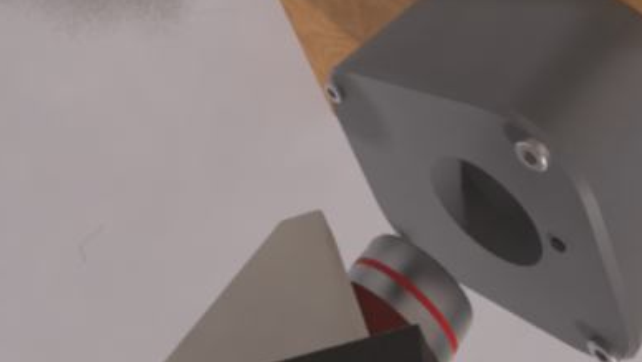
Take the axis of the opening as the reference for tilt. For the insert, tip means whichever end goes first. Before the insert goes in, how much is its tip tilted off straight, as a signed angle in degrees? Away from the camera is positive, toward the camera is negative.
+2°

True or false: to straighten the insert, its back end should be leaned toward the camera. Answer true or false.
false

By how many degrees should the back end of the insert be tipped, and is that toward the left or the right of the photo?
5°, toward the left.

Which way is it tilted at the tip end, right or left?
left

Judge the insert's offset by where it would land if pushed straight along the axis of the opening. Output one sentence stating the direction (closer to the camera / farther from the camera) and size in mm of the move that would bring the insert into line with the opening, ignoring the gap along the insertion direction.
Move it 4 mm closer to the camera.

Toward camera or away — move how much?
4 mm toward the camera.
